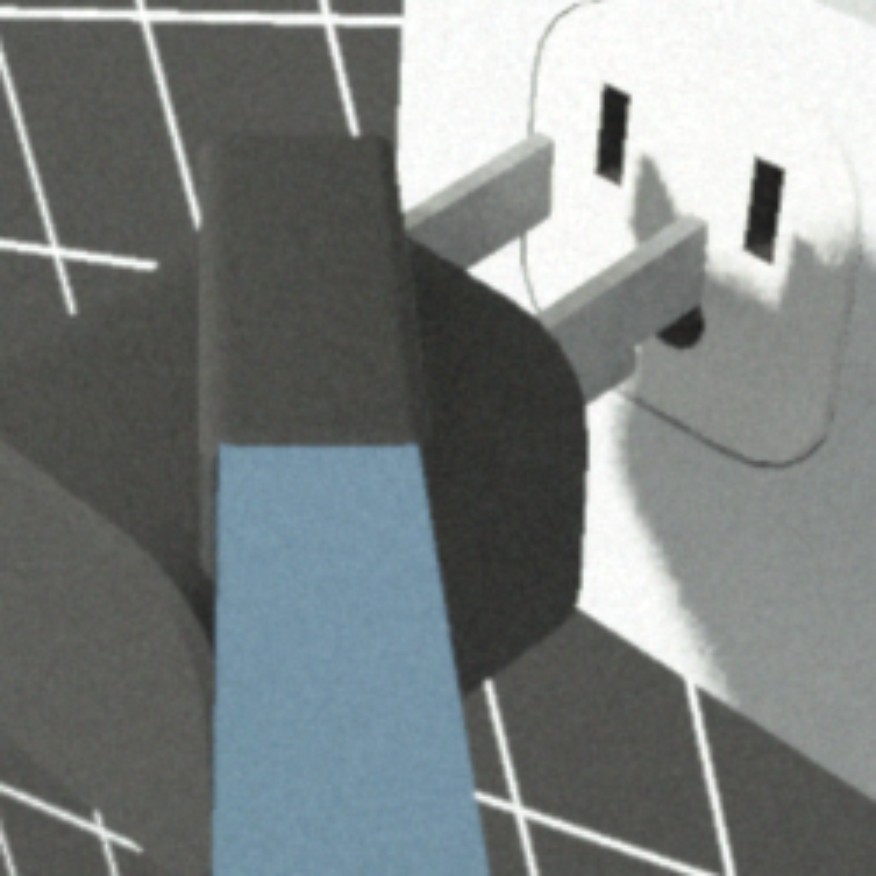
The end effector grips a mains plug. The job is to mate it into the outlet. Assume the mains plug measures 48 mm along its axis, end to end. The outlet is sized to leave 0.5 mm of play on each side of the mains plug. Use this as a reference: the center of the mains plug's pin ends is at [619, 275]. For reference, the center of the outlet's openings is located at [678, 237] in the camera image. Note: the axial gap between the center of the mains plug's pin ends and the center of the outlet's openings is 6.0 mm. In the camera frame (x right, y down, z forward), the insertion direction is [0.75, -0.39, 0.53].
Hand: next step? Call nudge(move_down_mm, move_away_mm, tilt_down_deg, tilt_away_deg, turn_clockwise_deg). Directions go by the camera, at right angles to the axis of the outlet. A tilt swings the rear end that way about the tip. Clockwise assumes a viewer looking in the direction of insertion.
nudge(-0.2, -0.2, -3, -3, -1)
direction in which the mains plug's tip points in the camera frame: [0.75, -0.45, 0.49]
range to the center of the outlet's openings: 17.7 cm
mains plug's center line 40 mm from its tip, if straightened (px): [155, 539]
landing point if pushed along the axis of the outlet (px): [678, 241]
